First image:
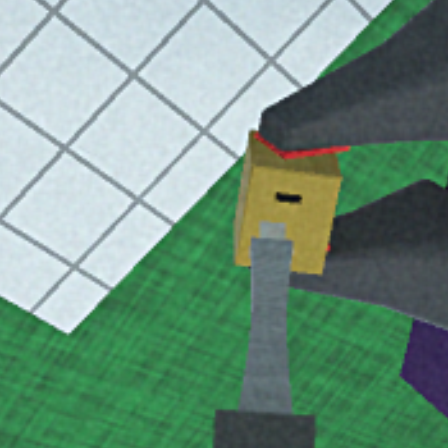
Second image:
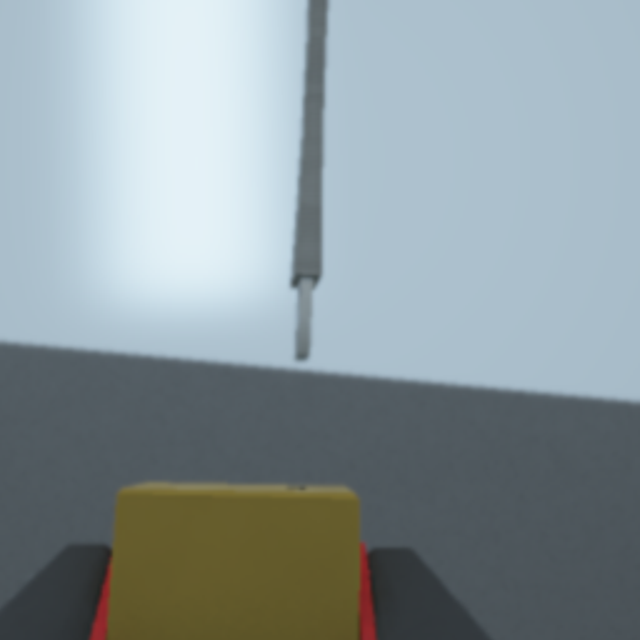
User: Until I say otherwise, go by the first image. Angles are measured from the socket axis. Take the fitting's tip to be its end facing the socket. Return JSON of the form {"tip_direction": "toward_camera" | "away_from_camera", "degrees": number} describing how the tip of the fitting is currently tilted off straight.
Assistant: {"tip_direction": "away_from_camera", "degrees": 2.2}
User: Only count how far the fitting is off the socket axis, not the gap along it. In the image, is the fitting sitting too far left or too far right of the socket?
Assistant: Left
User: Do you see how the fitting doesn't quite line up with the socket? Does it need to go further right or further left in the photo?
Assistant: It needs to go further right.
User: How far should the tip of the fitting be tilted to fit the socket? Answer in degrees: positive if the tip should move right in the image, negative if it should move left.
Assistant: -2.9°
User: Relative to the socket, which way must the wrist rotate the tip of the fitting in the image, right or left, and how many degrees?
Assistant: Left, 2.9 degrees
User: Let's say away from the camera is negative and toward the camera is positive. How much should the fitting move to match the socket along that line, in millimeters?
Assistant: -1.1 mm
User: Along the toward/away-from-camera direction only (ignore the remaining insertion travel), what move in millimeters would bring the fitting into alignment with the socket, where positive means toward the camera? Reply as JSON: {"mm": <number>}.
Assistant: {"mm": -1.1}
